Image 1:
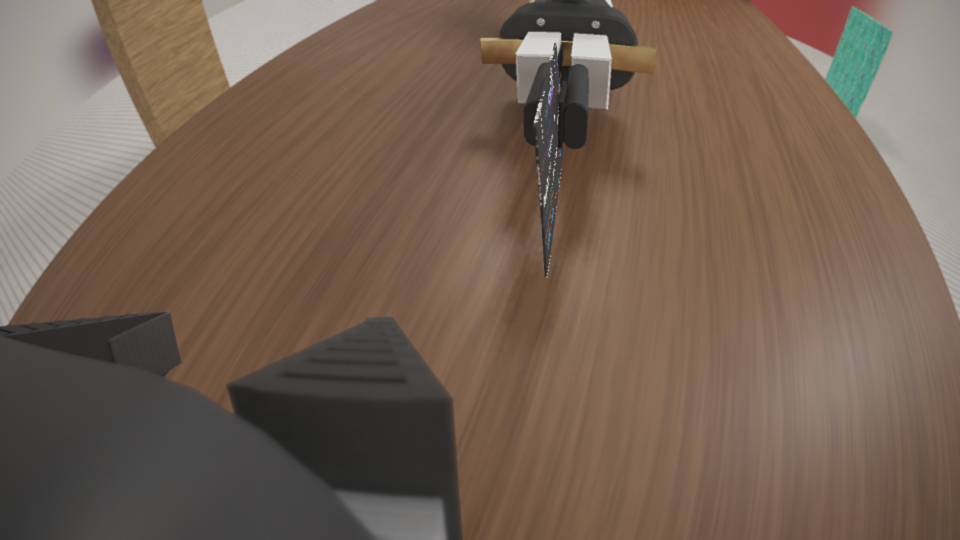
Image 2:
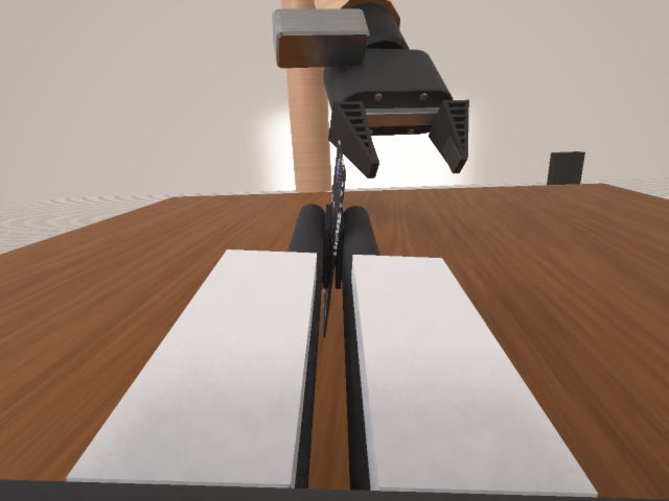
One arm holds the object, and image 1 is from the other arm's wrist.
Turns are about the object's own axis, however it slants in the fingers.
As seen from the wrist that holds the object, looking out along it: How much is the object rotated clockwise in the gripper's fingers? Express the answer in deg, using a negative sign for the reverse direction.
+4
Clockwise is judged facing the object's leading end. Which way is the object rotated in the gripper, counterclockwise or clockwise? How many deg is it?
Counterclockwise, 4°
